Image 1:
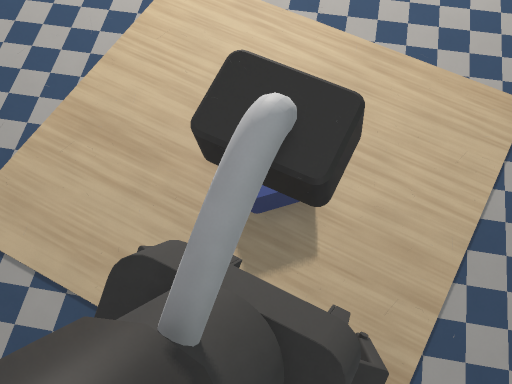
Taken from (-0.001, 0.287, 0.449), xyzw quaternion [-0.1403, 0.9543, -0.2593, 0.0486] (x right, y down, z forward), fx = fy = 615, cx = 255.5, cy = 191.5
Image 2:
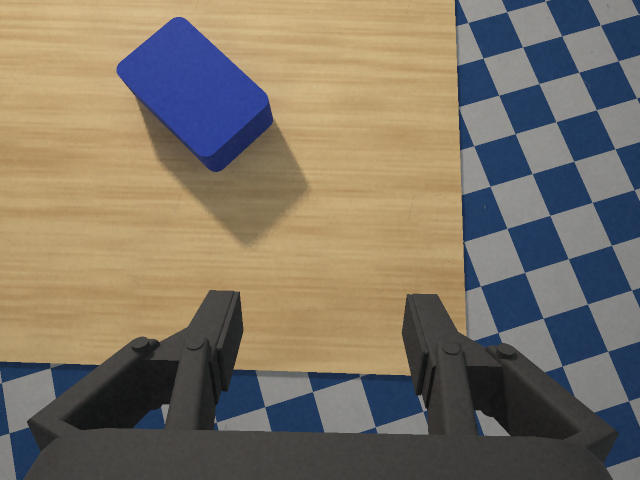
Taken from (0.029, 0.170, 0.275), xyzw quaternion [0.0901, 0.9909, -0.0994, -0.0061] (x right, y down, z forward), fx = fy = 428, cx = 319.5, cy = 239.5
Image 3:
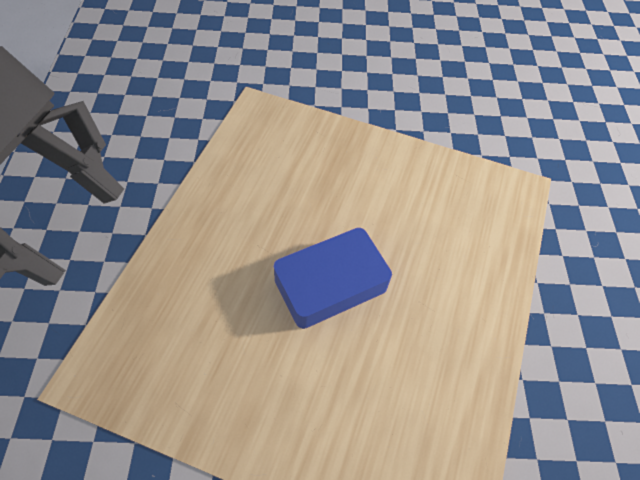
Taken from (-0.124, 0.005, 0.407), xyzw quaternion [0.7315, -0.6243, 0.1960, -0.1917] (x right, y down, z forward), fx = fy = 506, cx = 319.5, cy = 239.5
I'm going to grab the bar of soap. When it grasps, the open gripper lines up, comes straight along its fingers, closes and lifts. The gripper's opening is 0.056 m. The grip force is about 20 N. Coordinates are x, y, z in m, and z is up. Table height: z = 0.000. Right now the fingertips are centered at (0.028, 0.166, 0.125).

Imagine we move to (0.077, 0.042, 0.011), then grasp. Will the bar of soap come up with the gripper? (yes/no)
no

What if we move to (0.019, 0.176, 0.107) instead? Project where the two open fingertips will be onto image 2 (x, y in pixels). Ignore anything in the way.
(277, 336) and (424, 339)

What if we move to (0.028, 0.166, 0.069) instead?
(263, 315) and (381, 317)

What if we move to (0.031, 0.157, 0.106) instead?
(239, 291) and (381, 293)

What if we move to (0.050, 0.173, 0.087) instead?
(210, 341) and (341, 343)

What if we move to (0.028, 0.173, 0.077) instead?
(263, 331) and (387, 333)

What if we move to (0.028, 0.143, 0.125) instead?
(232, 247) and (389, 249)

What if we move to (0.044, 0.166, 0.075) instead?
(226, 321) and (348, 323)
